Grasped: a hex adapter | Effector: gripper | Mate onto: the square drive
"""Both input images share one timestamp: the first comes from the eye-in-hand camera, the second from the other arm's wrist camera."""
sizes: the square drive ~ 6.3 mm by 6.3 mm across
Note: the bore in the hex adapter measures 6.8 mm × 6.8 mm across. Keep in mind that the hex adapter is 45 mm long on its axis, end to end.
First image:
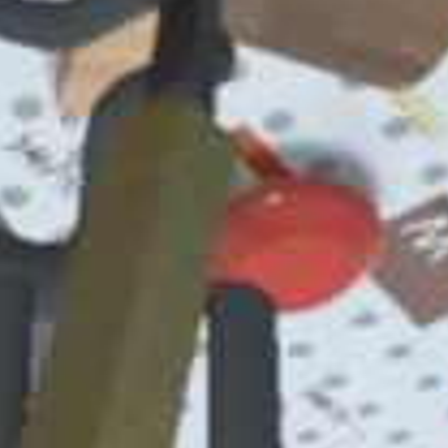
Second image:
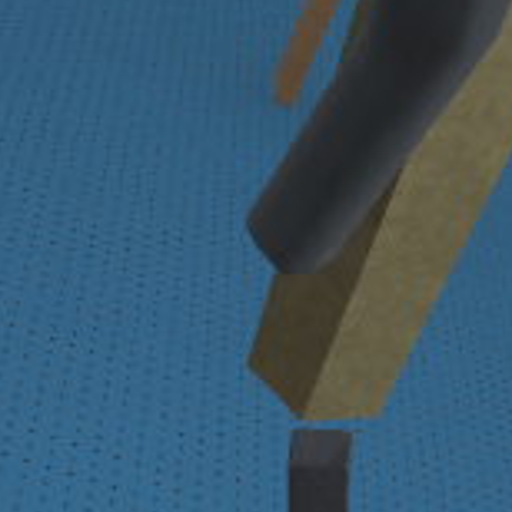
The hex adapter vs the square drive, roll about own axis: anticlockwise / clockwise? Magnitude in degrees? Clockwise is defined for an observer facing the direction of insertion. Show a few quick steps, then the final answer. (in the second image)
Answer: Across its leading end, its midline runs from (257, 338) to (385, 389)
Matched to the square drive, that would run from (254, 347) to (387, 379)
So it's rolled about 10° clockwise
=> clockwise, 10°

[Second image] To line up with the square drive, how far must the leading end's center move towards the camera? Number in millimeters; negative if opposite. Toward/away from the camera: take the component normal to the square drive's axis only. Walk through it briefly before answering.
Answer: The second image: leading end at (321, 363), square drive at (320, 445)
The first image: leading end at (174, 147), square drive at (179, 113)
Let g be the gap along the axis, d the offset away from the second image's camera, and s the offset to the right in the second image
s ≈ -0.1 mm
In the second image it looks 7.8 mm out along the axis: 0.8 g + 0.6 d = 7.8
In the first image it looks 3.7 mm out along the axis: 0.38 g - 0.56 d + 0.74 s = 3.7
Solving: g = 9.8 mm, d = -0.1 mm
=> -0.1

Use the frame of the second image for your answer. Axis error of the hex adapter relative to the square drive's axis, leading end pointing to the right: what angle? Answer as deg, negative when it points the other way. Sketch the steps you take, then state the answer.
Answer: Leading end at (321, 363)
20 mm back along its center line: (383, 208)
If it were straight, that would be at (326, 155)
The difference has a component of 58.0 px to the right
At about 12.23 px/mm, that's 58.0 / 12.23 = 4.7 mm
Its tail end leans asin(4.7 / 20) = 14° that way, so its leading end points to the left
=> -14

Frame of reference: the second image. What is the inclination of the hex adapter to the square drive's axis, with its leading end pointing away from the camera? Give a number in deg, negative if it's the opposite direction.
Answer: 18
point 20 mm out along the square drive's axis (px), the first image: (171, 189)
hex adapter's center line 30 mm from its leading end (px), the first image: (117, 372)
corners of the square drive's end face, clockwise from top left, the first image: (141, 102), (190, 77), (217, 123), (168, 148)
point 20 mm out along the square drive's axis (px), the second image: (324, 264)
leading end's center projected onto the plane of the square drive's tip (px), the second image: (319, 445)
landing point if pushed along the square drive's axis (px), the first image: (178, 112)

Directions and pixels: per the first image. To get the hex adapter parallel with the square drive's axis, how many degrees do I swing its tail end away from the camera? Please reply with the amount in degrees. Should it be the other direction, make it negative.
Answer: -22

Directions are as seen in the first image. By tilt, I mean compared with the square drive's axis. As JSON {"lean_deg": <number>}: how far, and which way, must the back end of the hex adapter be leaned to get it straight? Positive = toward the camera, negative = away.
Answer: {"lean_deg": 22}
